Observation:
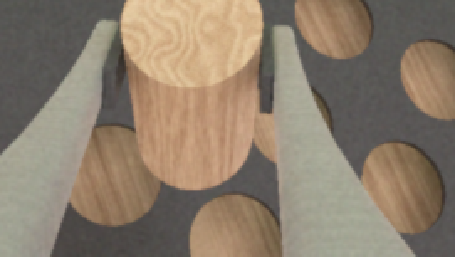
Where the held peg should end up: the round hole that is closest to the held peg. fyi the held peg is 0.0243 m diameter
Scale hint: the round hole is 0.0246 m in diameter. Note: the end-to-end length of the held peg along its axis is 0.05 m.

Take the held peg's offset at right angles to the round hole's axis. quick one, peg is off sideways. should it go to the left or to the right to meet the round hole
to the left
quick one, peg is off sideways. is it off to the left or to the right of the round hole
to the right
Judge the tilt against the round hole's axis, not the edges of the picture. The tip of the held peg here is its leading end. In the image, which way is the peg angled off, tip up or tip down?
Tip down
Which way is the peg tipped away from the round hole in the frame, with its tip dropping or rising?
dropping
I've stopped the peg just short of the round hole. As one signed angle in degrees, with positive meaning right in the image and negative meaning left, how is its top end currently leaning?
-17°
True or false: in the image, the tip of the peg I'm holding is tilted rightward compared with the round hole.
True
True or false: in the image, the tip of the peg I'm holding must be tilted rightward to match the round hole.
False
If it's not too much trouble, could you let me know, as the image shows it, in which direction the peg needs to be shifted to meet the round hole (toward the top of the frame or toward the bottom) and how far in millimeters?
Toward the top of the frame, 2.0 mm
